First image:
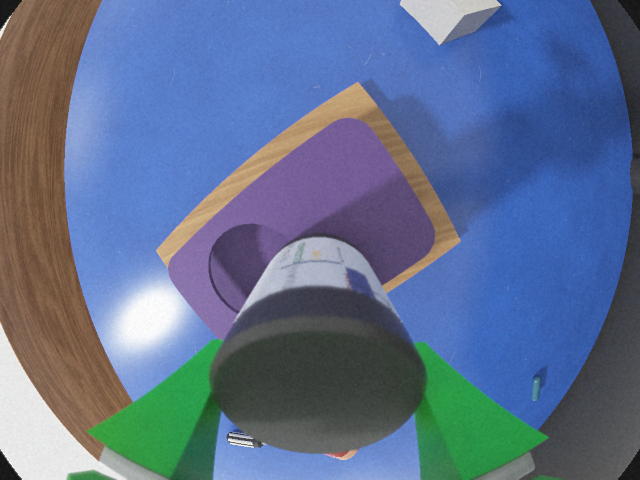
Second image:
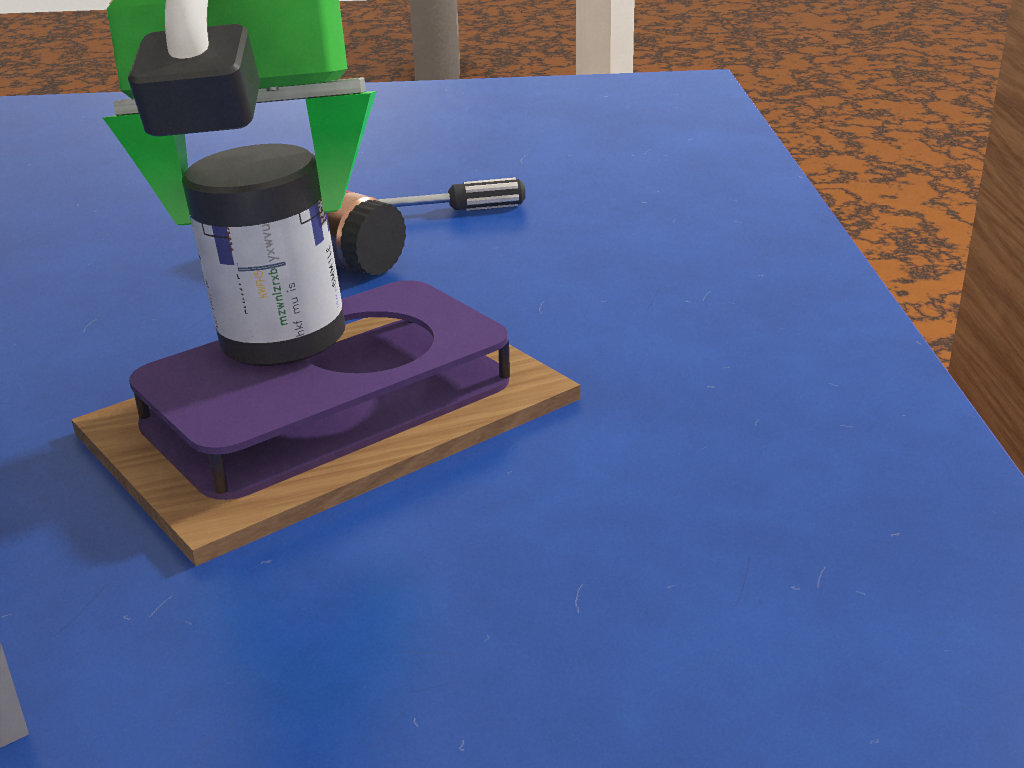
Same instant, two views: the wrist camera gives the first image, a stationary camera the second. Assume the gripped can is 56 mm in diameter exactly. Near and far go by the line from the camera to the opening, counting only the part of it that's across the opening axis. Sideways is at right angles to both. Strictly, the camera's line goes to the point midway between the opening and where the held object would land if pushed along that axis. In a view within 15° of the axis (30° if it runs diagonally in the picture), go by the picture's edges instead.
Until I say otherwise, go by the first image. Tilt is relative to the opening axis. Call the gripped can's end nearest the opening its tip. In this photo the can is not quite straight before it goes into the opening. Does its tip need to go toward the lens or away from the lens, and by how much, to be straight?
Toward the lens, 2°
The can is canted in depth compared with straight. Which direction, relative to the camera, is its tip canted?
Away from the camera
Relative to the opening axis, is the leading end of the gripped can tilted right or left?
Left
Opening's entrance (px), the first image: [254, 276]
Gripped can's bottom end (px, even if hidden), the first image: [319, 283]
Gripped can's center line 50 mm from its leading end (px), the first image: [318, 340]
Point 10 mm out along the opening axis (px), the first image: [248, 283]
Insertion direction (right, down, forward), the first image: [0.06, -0.23, 0.97]
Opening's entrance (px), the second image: [366, 340]
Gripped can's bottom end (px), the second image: [283, 337]
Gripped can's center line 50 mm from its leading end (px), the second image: [263, 233]
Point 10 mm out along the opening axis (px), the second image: [365, 320]
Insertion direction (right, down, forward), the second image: [0.03, 0.87, 0.49]
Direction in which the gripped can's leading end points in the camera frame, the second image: [0.08, 0.87, 0.49]
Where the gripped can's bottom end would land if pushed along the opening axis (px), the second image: [284, 342]
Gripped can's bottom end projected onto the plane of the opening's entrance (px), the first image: [319, 281]
